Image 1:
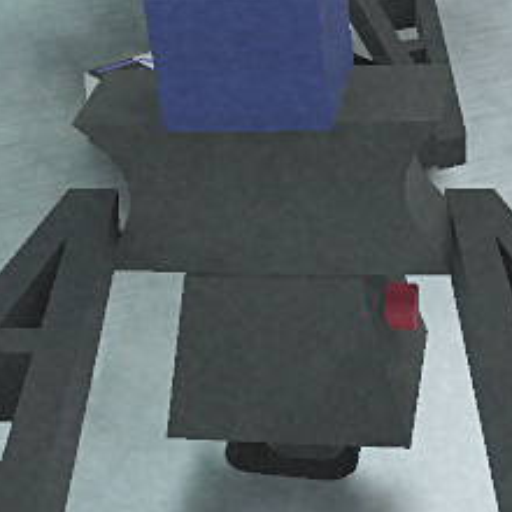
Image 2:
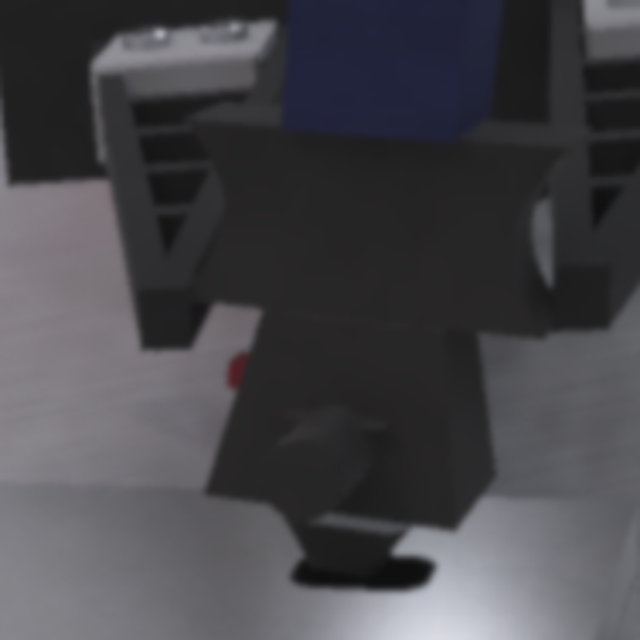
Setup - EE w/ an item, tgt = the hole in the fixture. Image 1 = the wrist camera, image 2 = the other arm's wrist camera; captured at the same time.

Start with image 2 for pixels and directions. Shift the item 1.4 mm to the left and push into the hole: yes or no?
No. That move goes the wrong way. Swing the item's top 7° to the left and 3° nearer to the camera, pivoting on its tip. Turn it 2° anticlockwise, as seen from its top. Shift the item 1.4 mm to the right. Then push it straight in.
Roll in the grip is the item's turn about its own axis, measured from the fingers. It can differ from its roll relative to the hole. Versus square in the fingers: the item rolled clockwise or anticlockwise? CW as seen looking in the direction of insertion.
Clockwise
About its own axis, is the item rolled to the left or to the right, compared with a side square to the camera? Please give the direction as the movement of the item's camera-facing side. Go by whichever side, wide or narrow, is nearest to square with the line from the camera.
Left
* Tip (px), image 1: [310, 445]
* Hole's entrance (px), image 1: [292, 448]
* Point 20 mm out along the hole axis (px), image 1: [293, 226]
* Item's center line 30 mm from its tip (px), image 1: [265, 114]
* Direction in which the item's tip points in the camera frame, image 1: [0.12, 0.91, 0.40]
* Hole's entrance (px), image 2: [362, 571]
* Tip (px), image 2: [344, 565]
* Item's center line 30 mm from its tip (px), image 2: [383, 148]
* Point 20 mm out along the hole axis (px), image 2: [355, 308]
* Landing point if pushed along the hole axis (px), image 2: [344, 570]
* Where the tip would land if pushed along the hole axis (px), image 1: [310, 450]
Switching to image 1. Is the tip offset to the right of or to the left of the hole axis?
Right
